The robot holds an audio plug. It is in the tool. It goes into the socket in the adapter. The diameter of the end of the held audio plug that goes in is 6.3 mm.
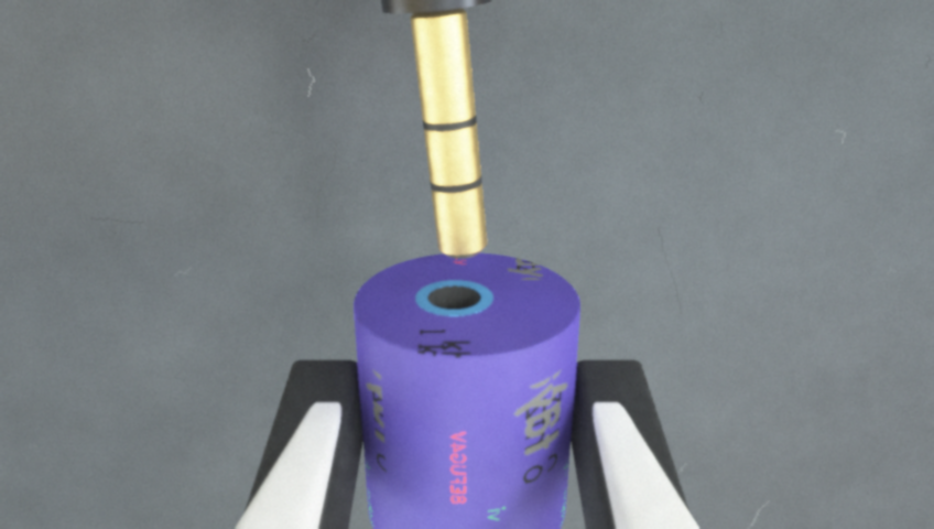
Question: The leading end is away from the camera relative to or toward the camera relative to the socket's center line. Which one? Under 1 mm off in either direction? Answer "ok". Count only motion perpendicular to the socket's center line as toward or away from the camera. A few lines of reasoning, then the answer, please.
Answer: Leading end at (463, 251), socket at (454, 297)
Gap along the axis ≈ 5.4 mm
Pushed straight in, it lands at (463, 289)
Its miss has a component of 8.4 px away from the camera
Scale that way ≈ 3.49 px/mm
Offset = 8.4 / 3.49 = 2.4 mm
Final answer: Away
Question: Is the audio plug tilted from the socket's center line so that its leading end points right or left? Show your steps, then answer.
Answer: Leading end at (463, 251)
30 mm back along its center line: (437, 5)
If it were straight, that would be at (462, 4)
The difference has a component of 25.5 px left
At about 8.98 px/mm, that's 25.5 / 8.98 = 2.8 mm
Its back end leans asin(2.8 / 30) = 5° that way, so its leading end points right
Final answer: Right
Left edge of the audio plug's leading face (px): (446, 253)
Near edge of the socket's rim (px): (454, 310)
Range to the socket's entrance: 9.5 cm
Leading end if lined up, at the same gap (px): (454, 259)
